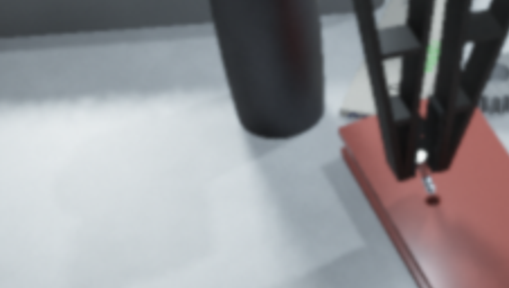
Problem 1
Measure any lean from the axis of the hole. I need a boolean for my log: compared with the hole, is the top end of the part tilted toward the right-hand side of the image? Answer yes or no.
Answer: no
